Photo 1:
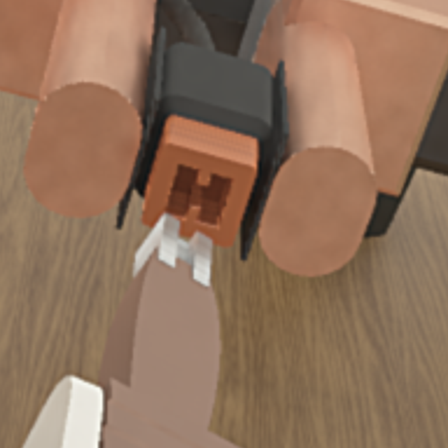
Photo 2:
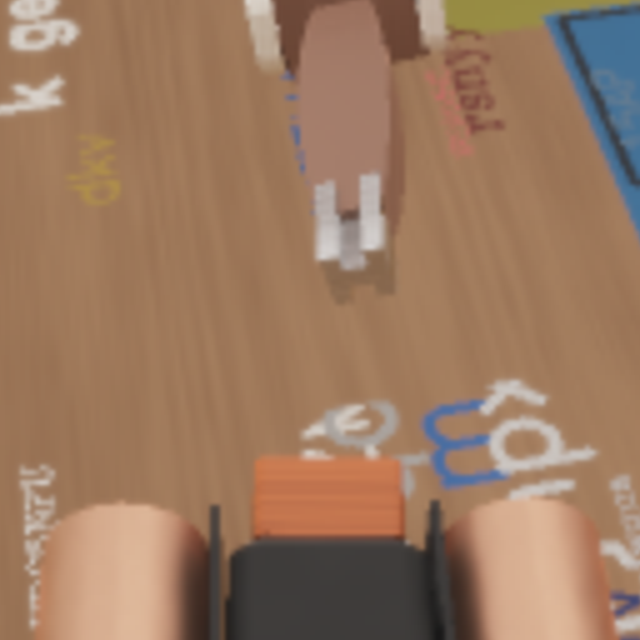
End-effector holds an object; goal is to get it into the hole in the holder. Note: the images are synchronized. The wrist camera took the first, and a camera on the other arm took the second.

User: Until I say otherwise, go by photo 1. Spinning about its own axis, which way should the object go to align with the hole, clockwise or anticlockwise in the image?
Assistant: It should go anticlockwise.
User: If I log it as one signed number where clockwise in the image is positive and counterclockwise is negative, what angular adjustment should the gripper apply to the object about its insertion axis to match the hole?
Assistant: -17°
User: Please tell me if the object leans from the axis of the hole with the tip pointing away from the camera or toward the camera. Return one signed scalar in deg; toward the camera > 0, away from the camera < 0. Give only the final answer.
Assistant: 0
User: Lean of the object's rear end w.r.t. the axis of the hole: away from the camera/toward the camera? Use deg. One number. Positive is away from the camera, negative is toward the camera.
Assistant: 0
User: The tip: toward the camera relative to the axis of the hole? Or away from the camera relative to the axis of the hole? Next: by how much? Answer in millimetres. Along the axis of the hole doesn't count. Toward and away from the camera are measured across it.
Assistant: Toward, 4.4 mm
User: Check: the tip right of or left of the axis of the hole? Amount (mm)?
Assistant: Left, 1.7 mm
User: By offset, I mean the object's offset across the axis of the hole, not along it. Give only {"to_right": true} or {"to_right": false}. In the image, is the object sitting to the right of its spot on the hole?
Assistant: {"to_right": false}
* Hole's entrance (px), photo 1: [198, 196]
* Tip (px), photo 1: [174, 245]
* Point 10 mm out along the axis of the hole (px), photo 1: [193, 245]
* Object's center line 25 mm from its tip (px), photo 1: [154, 406]
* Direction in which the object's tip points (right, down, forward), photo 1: [0.00, -0.49, 0.87]
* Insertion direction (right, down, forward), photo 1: [0.01, -0.50, 0.87]
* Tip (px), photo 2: [358, 276]
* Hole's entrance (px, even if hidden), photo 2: [326, 505]
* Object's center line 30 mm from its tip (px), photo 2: [347, 42]
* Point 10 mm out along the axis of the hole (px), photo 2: [324, 397]
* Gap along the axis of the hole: 18.3 mm
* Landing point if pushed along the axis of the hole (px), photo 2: [365, 466]
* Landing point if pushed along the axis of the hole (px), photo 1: [186, 154]
